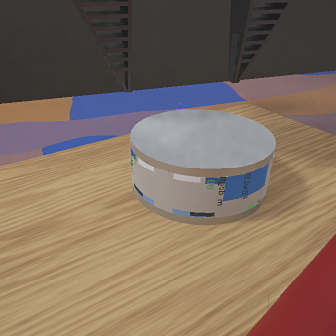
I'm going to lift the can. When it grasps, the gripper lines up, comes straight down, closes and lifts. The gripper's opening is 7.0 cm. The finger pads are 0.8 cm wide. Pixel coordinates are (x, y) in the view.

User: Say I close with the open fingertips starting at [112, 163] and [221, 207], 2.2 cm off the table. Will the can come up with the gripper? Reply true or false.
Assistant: false
